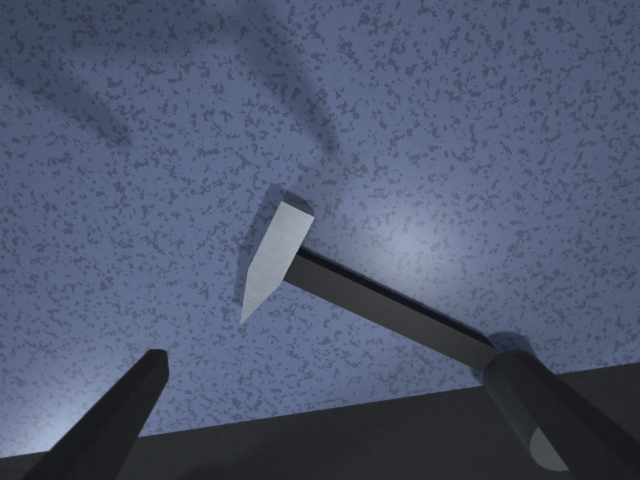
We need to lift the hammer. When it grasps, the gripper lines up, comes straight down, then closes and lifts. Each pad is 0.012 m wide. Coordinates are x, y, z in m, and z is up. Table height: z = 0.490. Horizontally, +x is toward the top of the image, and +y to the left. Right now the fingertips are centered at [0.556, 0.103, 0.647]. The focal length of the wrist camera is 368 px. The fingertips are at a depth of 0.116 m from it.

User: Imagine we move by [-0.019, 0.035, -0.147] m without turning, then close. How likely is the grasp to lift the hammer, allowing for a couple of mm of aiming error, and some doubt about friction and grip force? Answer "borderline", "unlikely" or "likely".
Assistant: likely

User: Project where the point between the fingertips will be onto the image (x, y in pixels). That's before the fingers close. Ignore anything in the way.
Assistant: [276, 265]

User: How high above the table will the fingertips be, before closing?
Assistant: 0.011 m

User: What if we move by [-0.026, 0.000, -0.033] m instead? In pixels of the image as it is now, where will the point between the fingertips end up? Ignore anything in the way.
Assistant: [333, 370]

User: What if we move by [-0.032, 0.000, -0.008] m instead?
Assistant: [336, 429]
